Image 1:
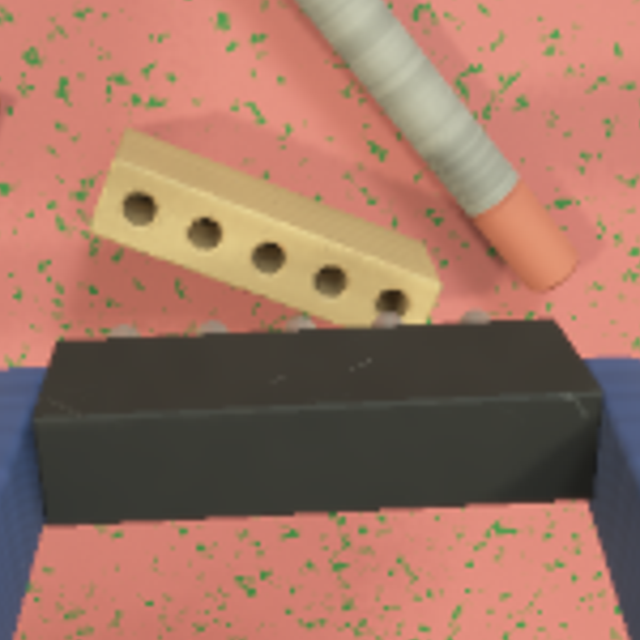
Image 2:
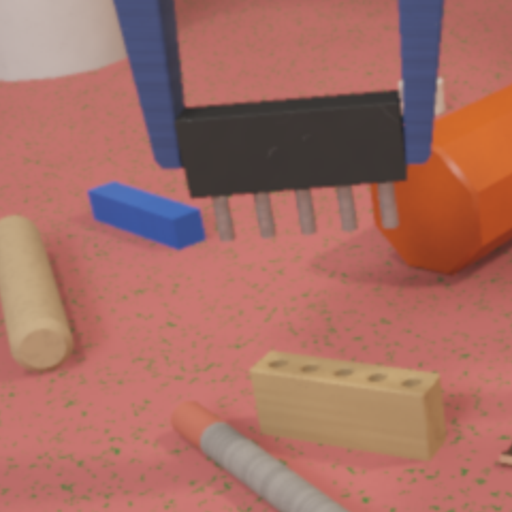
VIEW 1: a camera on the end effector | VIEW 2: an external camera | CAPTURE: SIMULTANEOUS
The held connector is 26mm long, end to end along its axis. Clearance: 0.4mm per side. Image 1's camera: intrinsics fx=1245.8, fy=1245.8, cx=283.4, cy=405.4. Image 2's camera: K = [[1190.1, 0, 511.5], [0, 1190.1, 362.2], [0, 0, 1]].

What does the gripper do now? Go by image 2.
Roll the held connector 24° clockwise, as seen from its back end. Move the held connector 3 mm right and 4 mm farther from the camera. Then push it straight in.
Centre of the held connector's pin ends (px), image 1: (300, 332)
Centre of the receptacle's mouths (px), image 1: (268, 259)
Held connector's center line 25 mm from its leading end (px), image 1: (320, 458)
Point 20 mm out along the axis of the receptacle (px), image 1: (274, 321)
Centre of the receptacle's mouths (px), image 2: (343, 371)
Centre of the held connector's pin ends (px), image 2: (309, 232)
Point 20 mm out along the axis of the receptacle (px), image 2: (331, 286)
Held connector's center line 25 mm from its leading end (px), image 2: (289, 107)
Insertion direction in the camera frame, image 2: [0.06, 0.88, 0.48]
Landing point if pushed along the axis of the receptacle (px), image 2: (331, 381)
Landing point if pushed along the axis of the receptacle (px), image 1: (285, 224)
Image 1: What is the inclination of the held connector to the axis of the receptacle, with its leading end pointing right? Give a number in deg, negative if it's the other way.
-1
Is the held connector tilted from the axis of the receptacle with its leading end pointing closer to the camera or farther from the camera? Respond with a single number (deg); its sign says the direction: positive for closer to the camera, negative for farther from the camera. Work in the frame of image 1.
0
